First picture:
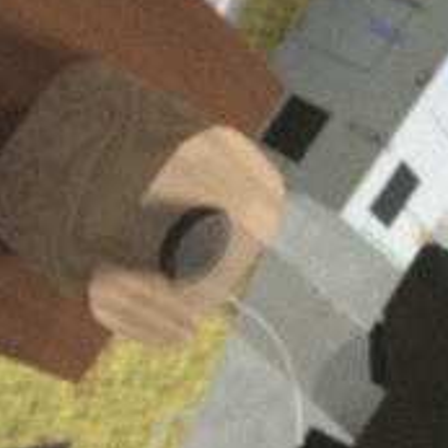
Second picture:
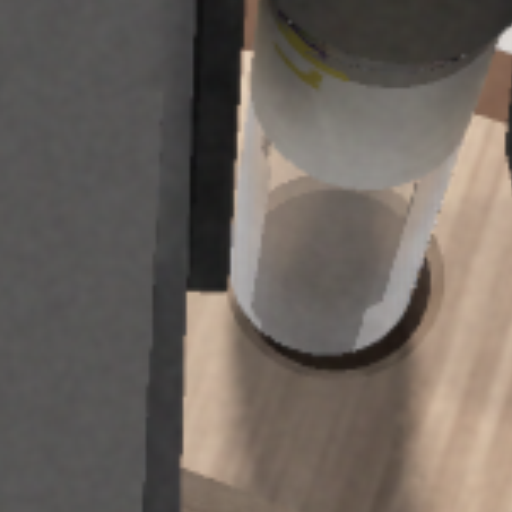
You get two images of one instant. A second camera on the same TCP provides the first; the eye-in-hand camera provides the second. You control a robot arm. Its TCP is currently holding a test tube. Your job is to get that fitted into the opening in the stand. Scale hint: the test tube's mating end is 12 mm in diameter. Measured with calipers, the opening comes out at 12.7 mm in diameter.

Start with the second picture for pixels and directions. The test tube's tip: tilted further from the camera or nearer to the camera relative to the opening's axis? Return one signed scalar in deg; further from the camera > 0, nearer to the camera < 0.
0
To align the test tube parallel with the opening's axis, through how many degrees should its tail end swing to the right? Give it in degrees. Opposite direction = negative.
-5
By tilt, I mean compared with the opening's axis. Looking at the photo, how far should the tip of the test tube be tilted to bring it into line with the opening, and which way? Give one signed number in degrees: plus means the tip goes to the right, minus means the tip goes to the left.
5°
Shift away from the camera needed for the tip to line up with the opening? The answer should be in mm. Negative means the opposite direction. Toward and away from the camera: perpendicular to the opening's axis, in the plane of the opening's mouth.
0
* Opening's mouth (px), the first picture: [195, 246]
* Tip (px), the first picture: [203, 247]
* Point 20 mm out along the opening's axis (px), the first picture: [288, 312]
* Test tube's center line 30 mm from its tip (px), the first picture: [344, 368]
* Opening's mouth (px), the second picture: [333, 274]
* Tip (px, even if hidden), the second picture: [320, 270]
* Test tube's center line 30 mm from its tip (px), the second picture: [361, 87]
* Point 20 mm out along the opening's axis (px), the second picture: [332, 160]
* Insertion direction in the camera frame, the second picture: [0.15, 0.46, 0.88]
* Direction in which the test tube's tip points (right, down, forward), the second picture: [0.07, 0.45, 0.89]
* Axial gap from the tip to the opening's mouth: 2 mm
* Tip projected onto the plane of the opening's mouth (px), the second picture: [320, 280]
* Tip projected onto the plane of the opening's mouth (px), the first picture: [195, 241]
